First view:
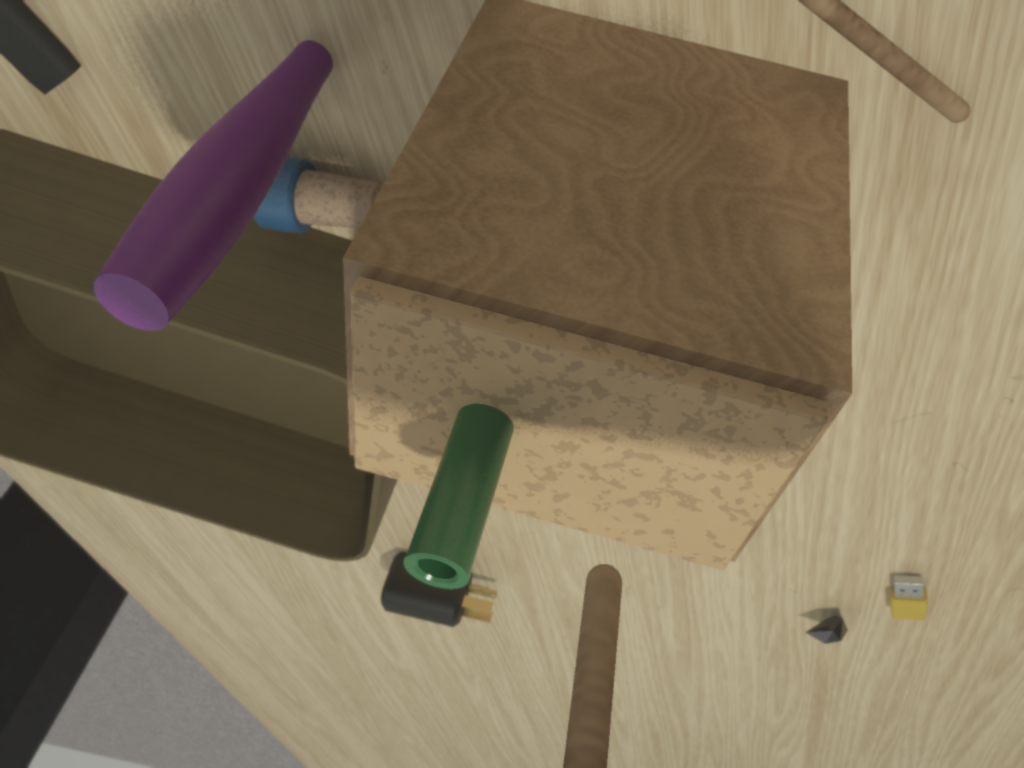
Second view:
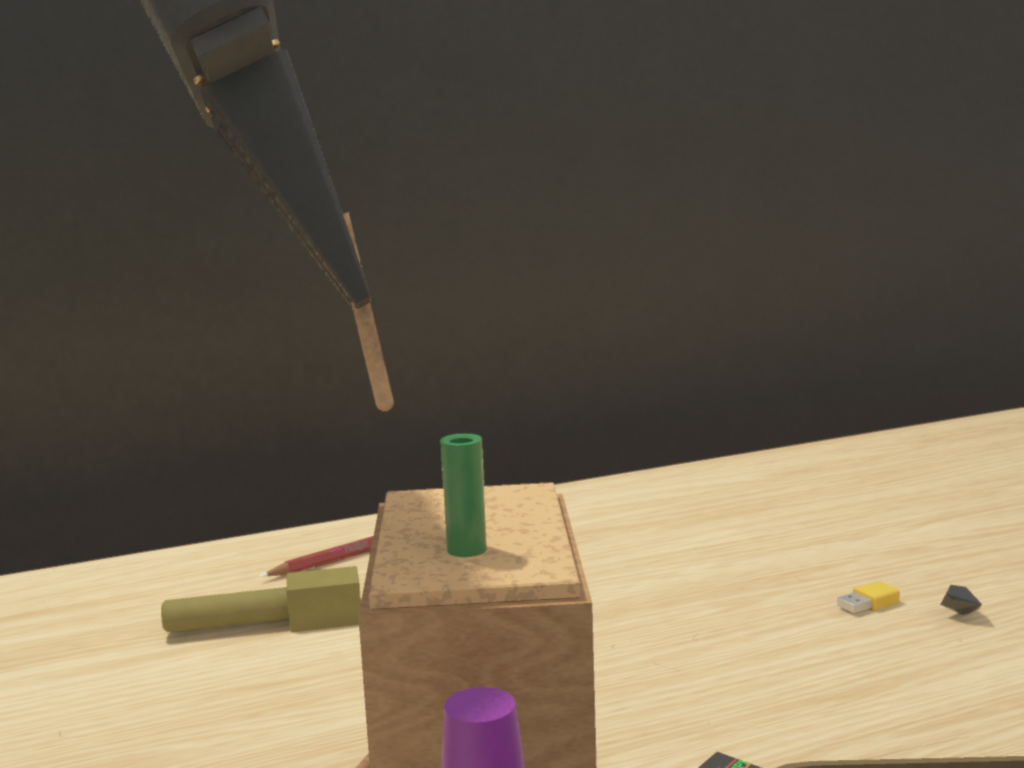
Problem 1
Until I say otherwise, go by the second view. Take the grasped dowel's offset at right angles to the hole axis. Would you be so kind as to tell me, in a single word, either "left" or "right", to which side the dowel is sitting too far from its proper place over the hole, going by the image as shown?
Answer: left
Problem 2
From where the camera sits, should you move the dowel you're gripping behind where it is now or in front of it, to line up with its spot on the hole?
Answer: In front
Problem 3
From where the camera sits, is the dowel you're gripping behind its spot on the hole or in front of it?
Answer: Behind
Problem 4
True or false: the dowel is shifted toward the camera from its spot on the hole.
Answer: False
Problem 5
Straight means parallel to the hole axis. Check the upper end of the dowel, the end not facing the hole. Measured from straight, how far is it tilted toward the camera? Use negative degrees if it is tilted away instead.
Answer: -3°
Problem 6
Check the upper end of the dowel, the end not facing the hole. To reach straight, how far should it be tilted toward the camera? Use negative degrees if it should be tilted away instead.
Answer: 3°
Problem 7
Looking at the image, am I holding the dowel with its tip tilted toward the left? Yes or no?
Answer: No
